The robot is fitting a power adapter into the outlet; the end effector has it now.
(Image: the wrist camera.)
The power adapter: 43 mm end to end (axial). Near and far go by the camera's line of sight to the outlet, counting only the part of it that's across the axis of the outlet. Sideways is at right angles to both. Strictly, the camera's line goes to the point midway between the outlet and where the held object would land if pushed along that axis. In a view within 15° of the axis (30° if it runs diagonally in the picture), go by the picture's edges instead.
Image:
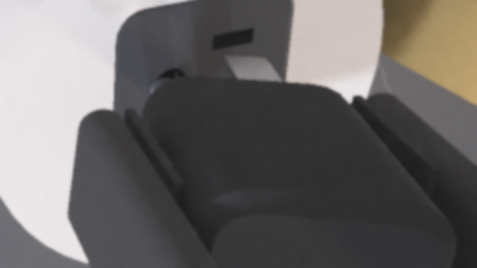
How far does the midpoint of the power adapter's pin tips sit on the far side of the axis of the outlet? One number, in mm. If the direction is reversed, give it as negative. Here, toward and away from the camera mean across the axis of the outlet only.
-1

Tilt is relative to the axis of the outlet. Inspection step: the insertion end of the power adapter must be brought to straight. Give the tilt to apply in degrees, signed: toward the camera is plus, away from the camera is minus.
14.8°

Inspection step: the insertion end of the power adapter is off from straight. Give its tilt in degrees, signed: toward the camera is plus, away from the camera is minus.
-14.8°

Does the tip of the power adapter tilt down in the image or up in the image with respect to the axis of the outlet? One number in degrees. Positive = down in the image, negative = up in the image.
-14.1

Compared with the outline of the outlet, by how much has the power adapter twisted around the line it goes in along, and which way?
Clockwise, 4.3°.

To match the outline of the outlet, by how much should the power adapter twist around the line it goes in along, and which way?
Anticlockwise, 4.3°.
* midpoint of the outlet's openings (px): (202, 78)
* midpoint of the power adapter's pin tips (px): (202, 91)
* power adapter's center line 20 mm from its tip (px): (246, 170)
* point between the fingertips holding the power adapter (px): (229, 162)
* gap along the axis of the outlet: 3 mm
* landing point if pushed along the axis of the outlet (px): (191, 82)
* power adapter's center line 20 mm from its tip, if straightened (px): (296, 165)
